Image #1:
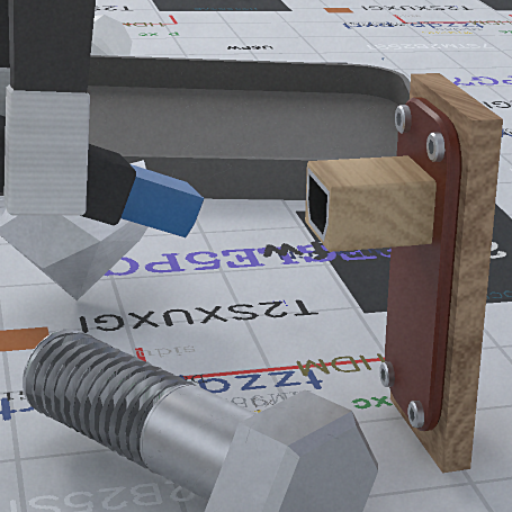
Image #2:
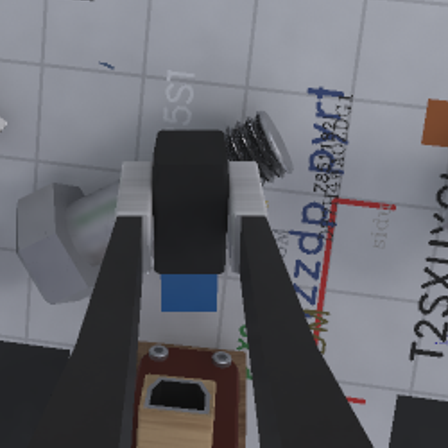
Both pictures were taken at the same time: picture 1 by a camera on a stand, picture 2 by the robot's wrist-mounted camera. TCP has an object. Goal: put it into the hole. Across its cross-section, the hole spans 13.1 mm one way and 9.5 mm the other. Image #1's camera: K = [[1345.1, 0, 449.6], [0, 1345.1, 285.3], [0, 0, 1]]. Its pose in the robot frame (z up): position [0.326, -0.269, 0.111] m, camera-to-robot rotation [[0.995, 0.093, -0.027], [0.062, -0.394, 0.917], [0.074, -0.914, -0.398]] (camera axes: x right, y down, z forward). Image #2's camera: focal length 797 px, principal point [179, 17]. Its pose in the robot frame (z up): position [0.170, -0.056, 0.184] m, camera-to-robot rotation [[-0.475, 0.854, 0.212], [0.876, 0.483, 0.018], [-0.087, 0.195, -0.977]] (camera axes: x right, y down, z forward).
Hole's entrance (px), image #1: [317, 205]
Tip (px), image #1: [188, 211]
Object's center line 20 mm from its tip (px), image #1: [92, 181]
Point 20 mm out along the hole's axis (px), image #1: [222, 212]
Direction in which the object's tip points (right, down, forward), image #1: [0.83, 0.26, 0.50]
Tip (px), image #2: [188, 296]
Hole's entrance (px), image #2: [178, 394]
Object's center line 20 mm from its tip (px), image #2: [189, 238]
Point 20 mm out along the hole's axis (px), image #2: [183, 320]
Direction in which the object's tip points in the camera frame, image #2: [0.00, 0.84, 0.55]
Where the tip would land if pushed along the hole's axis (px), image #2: [182, 395]
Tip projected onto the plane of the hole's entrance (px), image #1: [316, 203]
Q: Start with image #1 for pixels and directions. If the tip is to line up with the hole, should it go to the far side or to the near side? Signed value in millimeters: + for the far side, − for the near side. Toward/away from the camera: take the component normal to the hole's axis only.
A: -0.8
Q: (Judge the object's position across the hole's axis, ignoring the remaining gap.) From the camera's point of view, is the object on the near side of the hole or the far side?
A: The far side.
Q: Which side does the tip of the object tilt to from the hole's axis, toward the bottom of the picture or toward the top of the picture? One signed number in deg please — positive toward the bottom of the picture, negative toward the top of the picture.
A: 20
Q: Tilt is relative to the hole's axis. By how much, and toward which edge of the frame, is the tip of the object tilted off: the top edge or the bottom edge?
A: 20° toward the bottom edge
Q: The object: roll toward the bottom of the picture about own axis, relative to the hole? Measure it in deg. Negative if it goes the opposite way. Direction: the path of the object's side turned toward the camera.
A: -6
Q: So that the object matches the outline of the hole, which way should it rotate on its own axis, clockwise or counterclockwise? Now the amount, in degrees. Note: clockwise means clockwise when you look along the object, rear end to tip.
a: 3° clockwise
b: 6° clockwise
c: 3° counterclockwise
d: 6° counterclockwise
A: b
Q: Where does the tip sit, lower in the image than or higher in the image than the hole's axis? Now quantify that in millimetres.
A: 0.6 mm higher
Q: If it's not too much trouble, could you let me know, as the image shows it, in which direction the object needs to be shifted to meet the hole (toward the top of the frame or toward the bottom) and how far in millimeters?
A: Toward the bottom of the frame, 0.6 mm
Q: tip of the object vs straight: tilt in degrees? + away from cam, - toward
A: +9°
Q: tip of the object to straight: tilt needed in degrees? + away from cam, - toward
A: -9°
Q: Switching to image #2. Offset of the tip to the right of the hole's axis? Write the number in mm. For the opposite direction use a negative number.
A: 0.9
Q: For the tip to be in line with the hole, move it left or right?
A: Left
